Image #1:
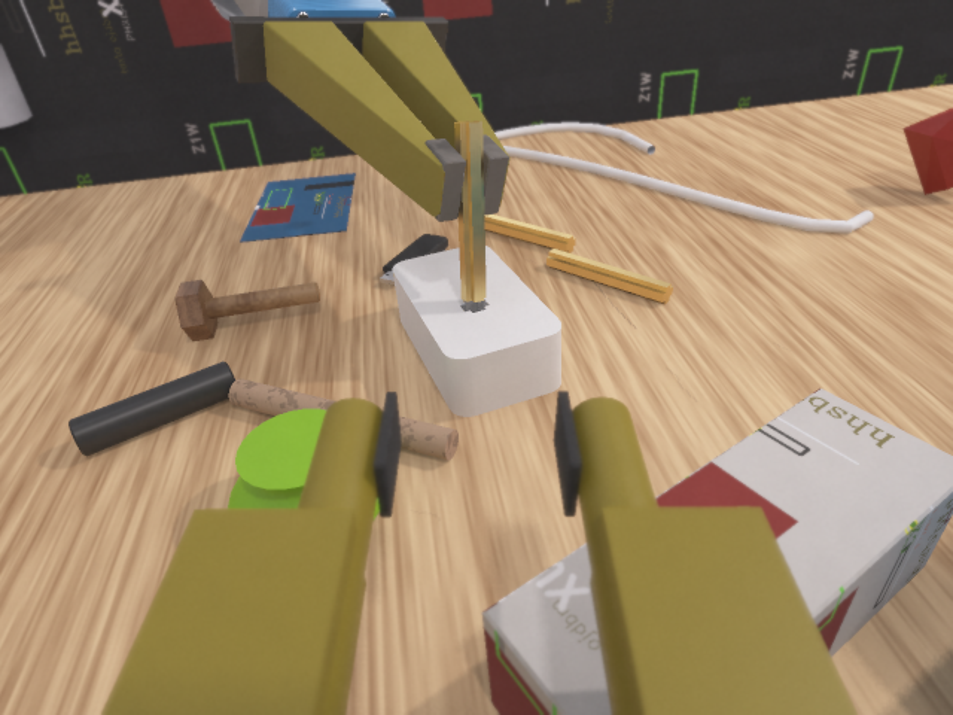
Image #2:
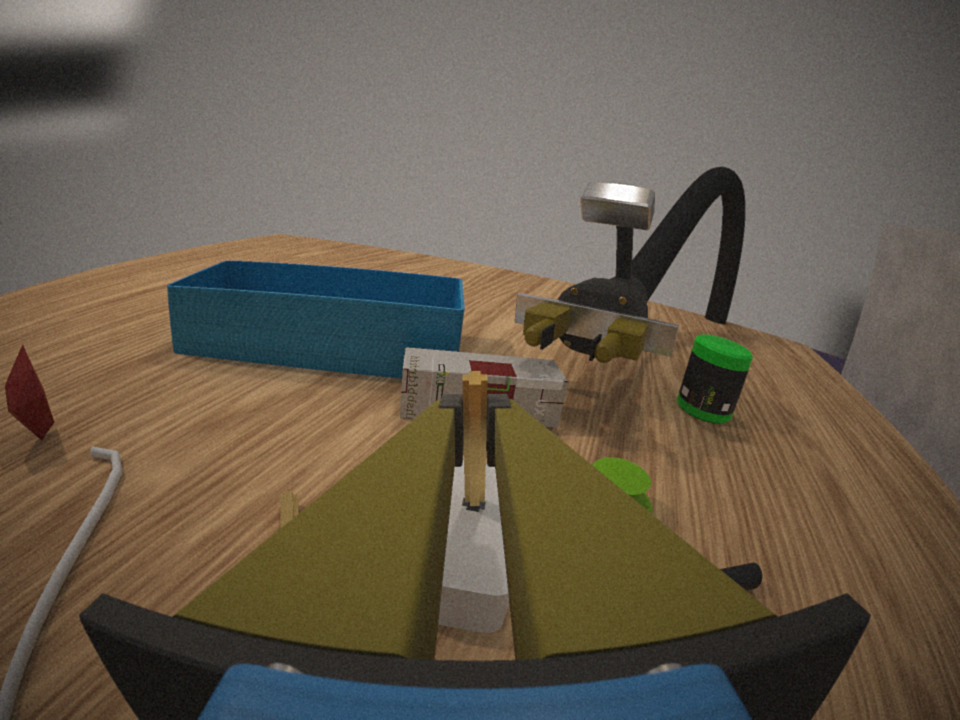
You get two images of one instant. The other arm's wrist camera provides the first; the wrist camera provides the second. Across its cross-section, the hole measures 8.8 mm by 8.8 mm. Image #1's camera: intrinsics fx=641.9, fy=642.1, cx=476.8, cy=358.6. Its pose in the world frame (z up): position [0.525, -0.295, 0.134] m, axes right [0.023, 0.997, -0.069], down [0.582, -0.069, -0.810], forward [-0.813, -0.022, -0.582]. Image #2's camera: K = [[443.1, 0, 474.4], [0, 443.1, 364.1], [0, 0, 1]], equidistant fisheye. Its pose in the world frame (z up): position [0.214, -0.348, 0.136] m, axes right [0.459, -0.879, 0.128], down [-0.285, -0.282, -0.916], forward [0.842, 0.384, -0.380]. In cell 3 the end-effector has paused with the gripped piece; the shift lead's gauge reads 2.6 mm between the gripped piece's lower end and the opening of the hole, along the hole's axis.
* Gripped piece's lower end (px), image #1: (473, 298)
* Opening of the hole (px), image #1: (474, 304)
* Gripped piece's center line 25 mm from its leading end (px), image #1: (471, 223)
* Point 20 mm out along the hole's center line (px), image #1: (470, 251)
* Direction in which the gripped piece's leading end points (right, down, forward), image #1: [0.03, 0.91, 0.42]
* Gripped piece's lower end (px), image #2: (474, 498)
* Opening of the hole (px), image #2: (473, 503)
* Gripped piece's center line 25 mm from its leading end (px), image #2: (474, 451)
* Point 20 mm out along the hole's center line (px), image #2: (480, 462)
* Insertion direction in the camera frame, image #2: [-0.13, 0.92, 0.38]
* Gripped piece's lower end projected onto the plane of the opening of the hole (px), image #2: (474, 503)
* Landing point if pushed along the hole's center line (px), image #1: (474, 304)
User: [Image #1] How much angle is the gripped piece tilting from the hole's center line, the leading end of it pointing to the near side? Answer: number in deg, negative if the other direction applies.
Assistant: 11
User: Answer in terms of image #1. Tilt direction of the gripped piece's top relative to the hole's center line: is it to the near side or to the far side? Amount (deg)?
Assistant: 11° to the far side
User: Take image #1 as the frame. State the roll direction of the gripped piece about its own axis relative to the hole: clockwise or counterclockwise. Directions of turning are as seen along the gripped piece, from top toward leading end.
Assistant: Counterclockwise
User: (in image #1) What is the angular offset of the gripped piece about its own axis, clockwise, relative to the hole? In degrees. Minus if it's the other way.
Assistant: -8
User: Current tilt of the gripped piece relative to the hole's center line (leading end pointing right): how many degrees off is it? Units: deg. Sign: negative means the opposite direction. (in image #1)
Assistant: -3
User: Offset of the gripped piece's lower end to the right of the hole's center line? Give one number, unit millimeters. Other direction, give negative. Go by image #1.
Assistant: -0.1
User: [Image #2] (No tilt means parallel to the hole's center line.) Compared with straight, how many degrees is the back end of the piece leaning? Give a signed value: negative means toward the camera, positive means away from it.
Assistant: -9°
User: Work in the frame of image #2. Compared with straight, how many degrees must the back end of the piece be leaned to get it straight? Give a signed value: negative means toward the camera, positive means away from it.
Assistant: +9°
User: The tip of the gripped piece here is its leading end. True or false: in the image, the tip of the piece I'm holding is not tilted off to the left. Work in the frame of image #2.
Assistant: True
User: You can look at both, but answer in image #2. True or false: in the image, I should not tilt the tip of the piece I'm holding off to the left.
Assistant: False
